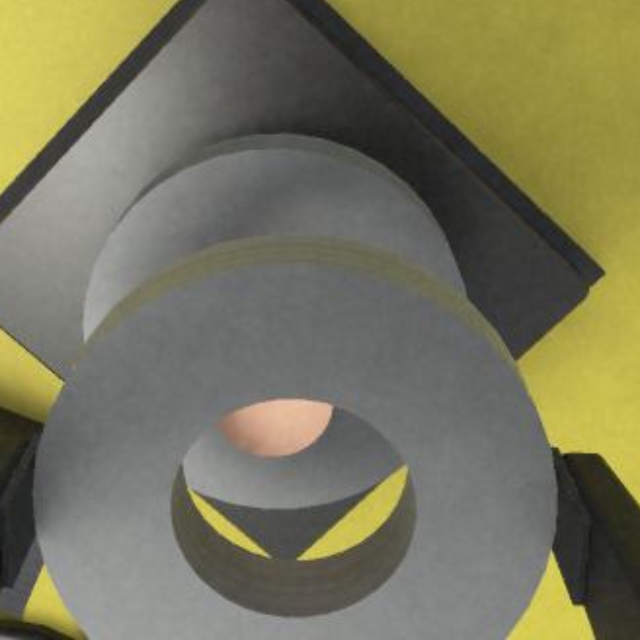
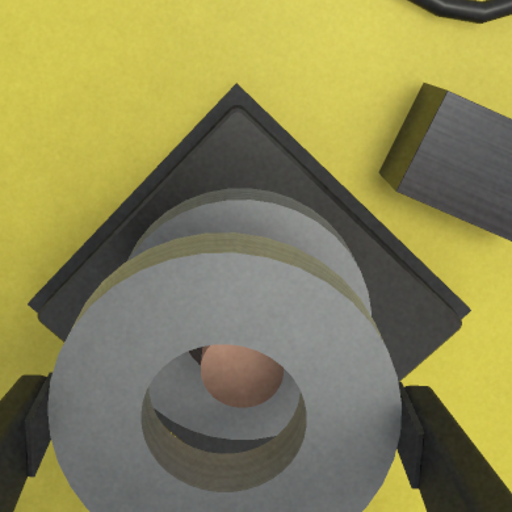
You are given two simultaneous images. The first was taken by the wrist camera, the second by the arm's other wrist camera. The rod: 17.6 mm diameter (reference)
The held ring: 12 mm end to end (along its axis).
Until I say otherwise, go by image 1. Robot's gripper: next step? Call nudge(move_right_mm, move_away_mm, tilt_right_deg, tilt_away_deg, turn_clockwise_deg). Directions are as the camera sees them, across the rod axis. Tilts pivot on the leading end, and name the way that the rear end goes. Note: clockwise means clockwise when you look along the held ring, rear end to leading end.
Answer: nudge(-3.7, -2.6, 0, 0, 0)

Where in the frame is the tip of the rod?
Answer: [270, 400]

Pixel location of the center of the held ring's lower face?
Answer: [294, 461]

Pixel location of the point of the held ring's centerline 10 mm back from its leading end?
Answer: [293, 503]

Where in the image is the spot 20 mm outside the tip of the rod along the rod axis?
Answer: [264, 474]

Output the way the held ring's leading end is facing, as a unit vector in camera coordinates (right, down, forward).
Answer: [0.03, -0.25, 0.97]

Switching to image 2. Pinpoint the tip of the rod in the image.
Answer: [242, 370]

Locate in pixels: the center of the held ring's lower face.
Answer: [224, 386]

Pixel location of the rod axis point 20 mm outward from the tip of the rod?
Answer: [243, 423]

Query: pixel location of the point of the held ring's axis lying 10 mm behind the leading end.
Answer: [223, 415]

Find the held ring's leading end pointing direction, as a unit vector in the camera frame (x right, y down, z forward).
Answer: [0.03, -0.25, 0.97]

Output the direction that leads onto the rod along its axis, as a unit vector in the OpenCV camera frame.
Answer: [0.03, -0.25, 0.97]

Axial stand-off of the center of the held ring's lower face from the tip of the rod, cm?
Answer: 1.19 cm

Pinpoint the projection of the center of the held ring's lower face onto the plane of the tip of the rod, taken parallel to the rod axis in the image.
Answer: [225, 358]

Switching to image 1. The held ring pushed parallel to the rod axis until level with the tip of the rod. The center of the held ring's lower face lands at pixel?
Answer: [296, 418]
